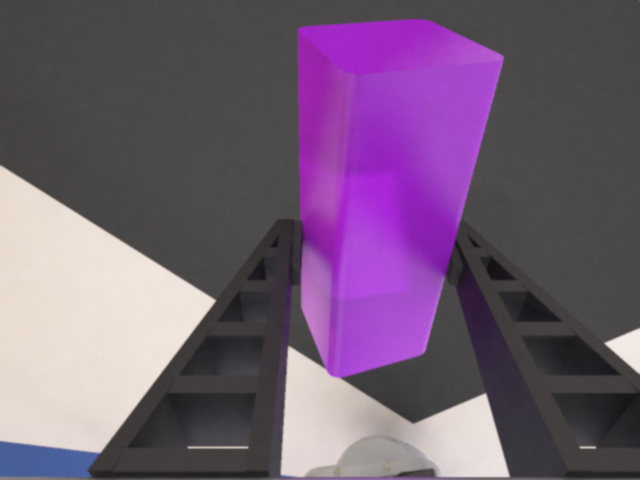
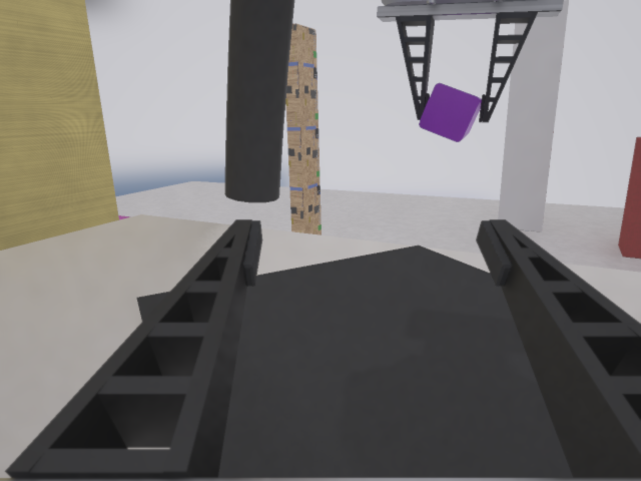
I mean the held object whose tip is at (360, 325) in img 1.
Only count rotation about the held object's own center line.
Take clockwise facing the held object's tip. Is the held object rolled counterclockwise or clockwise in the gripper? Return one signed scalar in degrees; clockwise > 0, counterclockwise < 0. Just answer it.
18

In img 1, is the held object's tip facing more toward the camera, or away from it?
away

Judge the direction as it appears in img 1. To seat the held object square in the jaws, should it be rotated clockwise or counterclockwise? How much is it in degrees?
clockwise, 18°

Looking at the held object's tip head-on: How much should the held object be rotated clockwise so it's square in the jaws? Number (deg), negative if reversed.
-18

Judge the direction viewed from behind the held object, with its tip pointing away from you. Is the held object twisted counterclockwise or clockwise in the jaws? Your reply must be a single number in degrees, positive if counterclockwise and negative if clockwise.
18
